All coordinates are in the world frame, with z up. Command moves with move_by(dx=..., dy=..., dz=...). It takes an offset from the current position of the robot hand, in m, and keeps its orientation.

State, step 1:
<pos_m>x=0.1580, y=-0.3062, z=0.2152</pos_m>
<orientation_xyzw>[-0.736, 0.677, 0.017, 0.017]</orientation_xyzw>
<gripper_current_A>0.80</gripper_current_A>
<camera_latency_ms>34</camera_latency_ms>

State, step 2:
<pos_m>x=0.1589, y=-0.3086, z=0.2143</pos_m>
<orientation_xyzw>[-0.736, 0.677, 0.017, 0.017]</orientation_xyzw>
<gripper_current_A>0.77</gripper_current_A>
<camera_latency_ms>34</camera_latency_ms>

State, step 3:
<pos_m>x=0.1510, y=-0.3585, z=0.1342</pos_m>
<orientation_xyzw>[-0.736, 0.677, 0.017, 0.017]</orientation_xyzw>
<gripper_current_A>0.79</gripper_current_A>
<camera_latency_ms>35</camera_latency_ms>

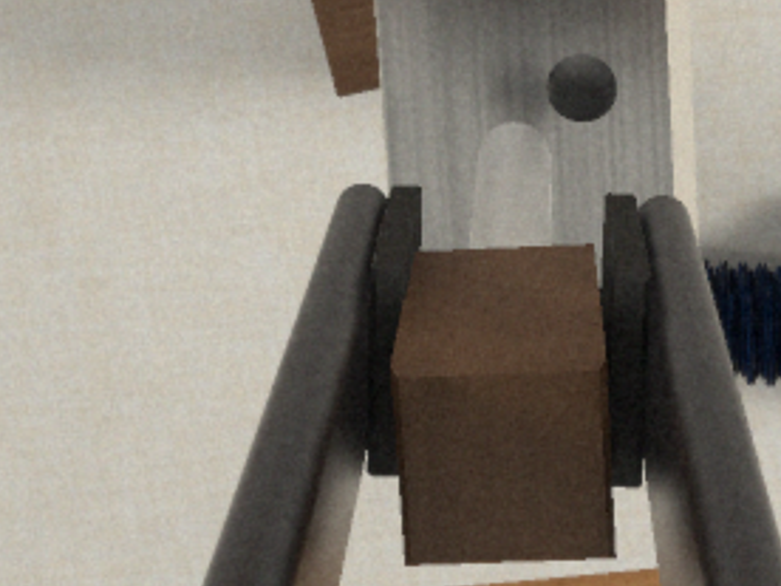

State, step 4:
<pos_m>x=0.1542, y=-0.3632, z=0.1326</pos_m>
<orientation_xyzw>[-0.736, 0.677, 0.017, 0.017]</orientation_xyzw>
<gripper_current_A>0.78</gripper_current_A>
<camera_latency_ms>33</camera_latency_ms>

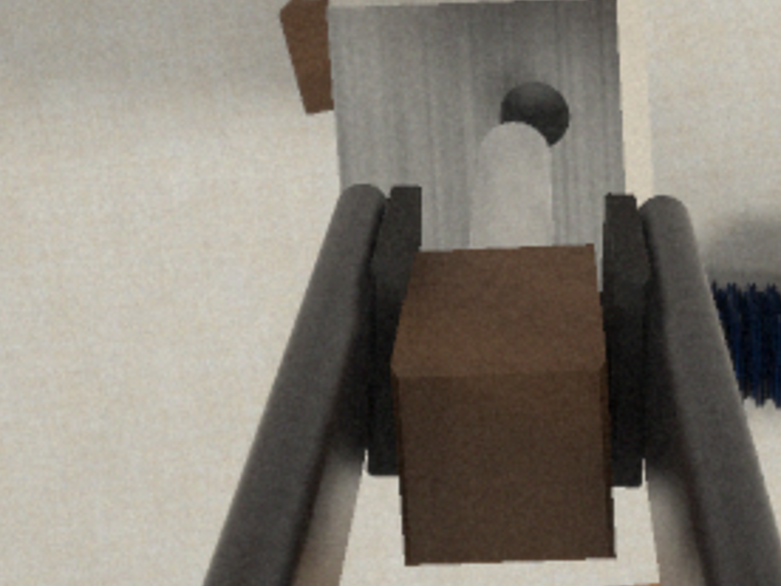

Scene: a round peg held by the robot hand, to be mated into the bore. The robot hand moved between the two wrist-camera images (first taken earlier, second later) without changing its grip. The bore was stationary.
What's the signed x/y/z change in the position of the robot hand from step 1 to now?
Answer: x=-0.0038, y=-0.0570, z=-0.0826
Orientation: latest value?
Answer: [-0.736, 0.677, 0.017, 0.017]
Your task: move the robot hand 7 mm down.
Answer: move_by(dx=0.0000, dy=0.0000, dz=-0.0070)
